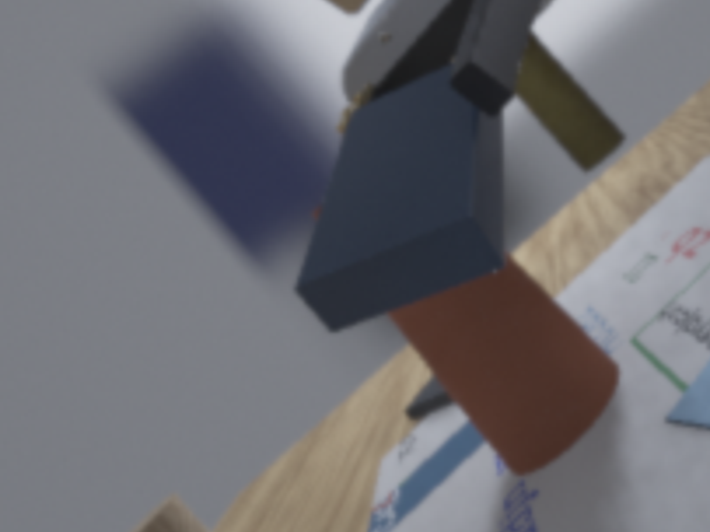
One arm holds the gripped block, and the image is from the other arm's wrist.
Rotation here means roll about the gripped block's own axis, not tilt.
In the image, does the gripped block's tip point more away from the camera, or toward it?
Toward
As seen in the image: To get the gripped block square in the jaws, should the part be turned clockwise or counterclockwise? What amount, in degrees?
22° counterclockwise
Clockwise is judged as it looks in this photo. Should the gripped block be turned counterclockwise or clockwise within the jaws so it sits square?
Counterclockwise
